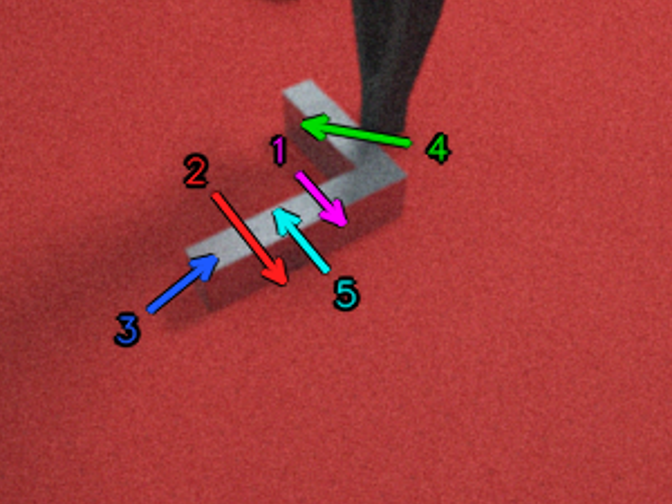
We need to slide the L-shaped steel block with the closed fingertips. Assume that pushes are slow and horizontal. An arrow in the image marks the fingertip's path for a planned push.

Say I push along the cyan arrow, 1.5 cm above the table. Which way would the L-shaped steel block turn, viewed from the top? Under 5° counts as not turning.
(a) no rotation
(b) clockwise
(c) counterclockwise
b

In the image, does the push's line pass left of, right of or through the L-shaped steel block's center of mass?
Left of it

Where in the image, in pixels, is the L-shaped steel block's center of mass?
[313, 195]
